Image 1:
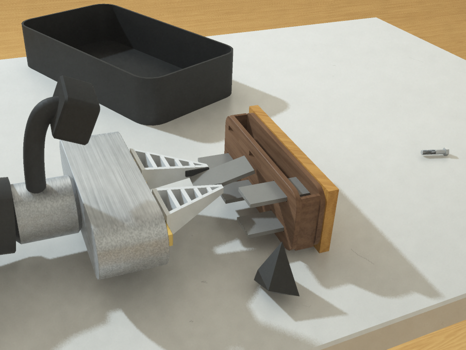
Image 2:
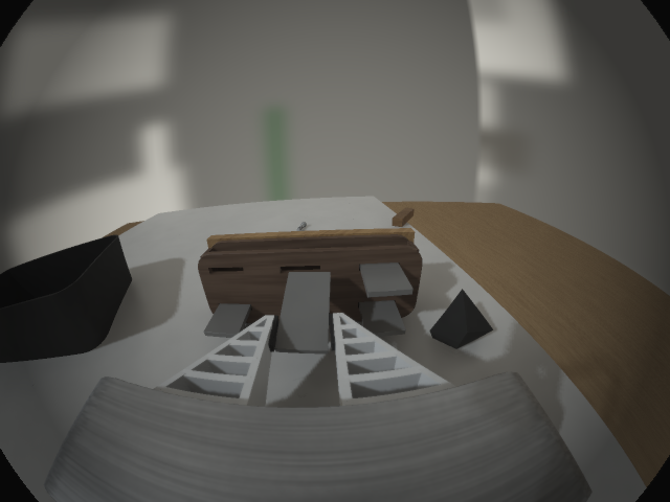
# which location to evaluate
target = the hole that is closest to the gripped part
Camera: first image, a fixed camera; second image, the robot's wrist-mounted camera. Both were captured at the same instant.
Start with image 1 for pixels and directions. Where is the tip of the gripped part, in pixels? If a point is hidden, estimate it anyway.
(249, 164)

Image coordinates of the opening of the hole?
(255, 160)

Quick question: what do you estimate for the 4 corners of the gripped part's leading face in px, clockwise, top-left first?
(244, 155), (254, 170), (255, 173), (245, 158)

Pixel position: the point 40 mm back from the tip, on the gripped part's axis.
(204, 182)

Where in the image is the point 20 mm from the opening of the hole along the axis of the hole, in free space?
(232, 163)

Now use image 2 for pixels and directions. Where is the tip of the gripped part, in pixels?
(309, 273)

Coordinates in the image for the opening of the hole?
(299, 269)

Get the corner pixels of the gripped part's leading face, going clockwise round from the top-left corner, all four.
(288, 271), (330, 271), (330, 275), (289, 275)

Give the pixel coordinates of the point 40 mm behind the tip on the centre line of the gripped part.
(302, 333)

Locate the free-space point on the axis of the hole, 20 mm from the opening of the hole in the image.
(296, 286)

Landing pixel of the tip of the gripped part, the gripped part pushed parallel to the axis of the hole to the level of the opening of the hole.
(310, 267)

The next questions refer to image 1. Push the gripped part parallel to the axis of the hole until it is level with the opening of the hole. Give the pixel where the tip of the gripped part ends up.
(258, 162)

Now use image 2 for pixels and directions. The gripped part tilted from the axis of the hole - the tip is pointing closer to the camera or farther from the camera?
Closer

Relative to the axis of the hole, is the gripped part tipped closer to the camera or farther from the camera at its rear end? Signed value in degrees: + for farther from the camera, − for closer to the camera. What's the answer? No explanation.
16

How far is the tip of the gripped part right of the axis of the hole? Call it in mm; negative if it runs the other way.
6.2

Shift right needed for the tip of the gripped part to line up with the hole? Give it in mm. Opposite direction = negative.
-6.2

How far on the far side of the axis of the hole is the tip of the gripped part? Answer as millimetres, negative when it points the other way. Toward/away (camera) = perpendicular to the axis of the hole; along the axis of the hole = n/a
-2.5

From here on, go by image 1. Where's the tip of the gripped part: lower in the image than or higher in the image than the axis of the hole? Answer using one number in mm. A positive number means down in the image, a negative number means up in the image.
2.7

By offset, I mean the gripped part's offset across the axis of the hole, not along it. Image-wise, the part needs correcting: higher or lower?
Higher

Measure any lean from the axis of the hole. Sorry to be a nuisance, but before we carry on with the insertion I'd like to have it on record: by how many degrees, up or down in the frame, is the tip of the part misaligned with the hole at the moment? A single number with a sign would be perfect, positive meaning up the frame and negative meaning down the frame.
+12°

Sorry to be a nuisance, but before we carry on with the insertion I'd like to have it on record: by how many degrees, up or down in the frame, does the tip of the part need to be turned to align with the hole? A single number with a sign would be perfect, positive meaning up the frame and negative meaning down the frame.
-12°
